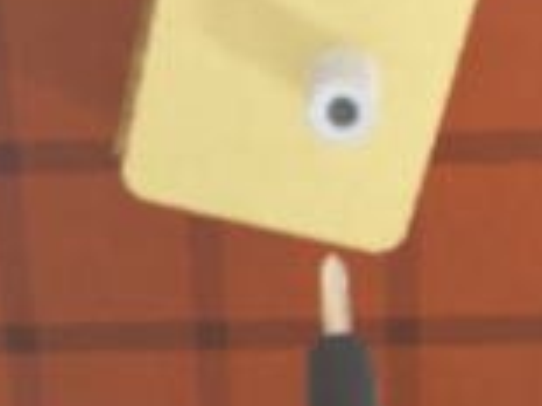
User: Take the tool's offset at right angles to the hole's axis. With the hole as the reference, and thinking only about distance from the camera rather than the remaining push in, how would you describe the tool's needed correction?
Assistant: Closer to the camera
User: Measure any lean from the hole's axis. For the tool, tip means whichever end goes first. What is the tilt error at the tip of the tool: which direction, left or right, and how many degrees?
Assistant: Left, 3°
